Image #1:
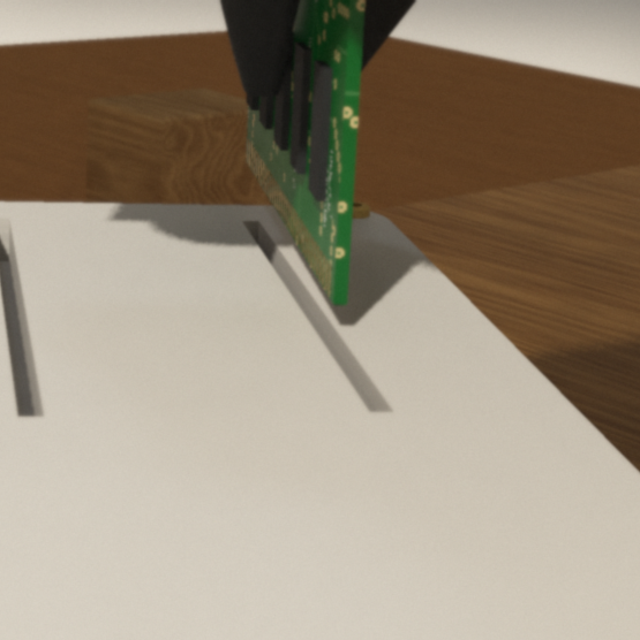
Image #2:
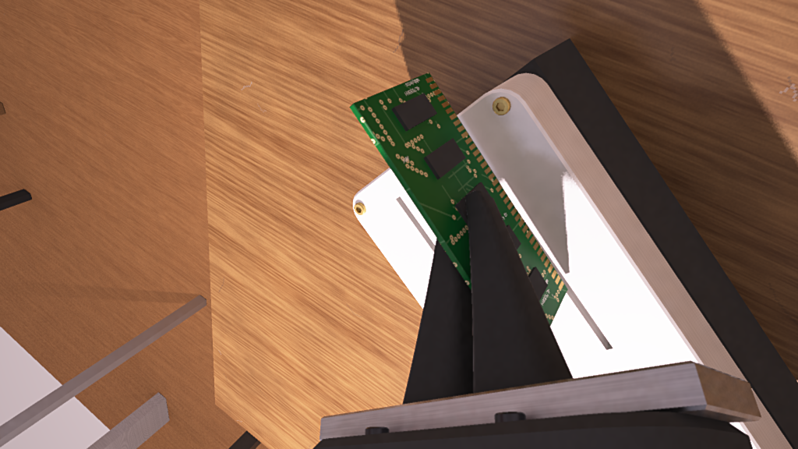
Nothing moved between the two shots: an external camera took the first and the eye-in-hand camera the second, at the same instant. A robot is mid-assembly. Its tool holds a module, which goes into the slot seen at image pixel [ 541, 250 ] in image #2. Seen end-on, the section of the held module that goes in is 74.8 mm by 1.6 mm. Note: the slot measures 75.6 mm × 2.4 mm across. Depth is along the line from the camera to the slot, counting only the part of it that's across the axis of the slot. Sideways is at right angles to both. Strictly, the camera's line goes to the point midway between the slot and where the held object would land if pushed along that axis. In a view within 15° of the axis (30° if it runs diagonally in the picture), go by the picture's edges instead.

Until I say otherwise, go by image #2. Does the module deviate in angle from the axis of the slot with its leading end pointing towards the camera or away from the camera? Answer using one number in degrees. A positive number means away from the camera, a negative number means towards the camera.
-1
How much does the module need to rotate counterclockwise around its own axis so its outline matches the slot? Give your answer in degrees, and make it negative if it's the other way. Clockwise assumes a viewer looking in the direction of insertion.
2
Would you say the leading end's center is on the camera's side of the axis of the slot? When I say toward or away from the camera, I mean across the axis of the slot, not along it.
yes
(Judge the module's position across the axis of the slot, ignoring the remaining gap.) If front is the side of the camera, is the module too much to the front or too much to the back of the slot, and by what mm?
Too much to the front, 12.2 mm.
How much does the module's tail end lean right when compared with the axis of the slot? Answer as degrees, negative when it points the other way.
-1
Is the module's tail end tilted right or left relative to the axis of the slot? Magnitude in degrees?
left, 1°
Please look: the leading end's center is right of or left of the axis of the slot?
left
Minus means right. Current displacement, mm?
21.3 mm
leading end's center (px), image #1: [288, 223]
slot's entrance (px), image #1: [305, 300]
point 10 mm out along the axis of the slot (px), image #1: [310, 218]
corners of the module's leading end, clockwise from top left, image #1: [247, 164], [258, 165], [344, 301], [330, 301]
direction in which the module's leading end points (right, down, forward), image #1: [-0.05, 0.95, 0.31]
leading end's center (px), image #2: [498, 184]
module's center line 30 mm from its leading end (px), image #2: [453, 231]
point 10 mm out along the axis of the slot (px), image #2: [531, 267]
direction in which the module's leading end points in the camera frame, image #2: [0.52, -0.44, 0.73]
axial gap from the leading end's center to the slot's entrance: 0.0031 m
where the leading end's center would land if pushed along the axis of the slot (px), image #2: [502, 180]
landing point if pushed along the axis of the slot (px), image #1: [287, 246]
